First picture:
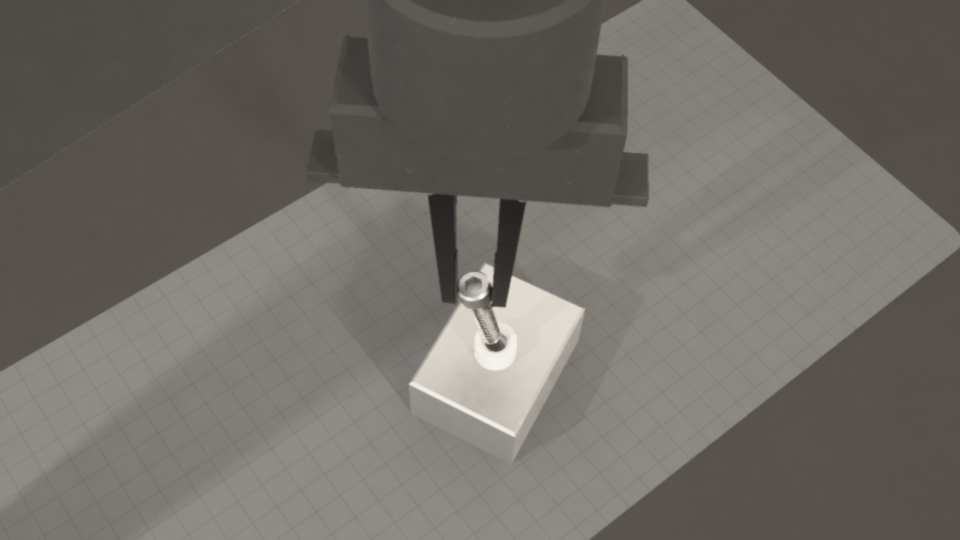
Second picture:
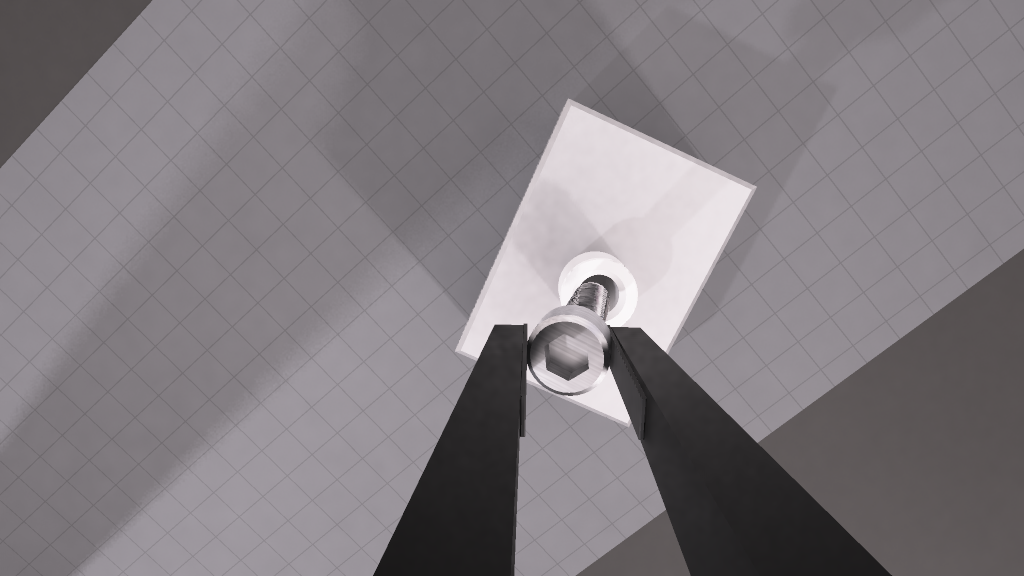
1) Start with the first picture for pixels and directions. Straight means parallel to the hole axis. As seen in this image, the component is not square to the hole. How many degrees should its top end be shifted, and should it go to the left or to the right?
11 degrees, to the right
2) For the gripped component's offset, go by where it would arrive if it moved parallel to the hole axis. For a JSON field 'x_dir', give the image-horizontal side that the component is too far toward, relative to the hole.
left
